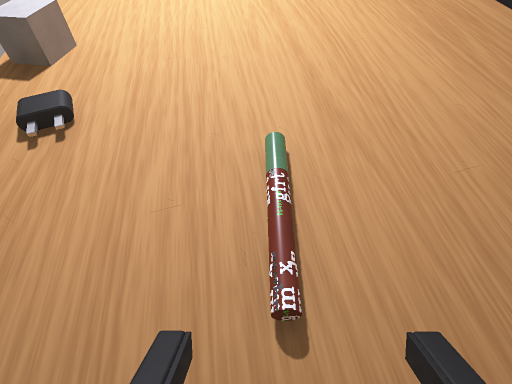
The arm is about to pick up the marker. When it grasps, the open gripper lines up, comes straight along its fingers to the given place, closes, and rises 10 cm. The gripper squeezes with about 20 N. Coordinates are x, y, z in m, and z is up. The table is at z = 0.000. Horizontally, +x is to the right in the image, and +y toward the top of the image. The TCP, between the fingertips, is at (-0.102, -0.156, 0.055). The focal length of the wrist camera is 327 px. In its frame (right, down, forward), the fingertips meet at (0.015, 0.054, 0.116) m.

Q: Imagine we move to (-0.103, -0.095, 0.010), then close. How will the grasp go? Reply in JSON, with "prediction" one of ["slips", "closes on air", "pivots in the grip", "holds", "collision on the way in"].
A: {"prediction": "holds"}

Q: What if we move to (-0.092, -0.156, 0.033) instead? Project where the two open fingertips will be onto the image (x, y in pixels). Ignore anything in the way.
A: (226, 360) and (414, 361)
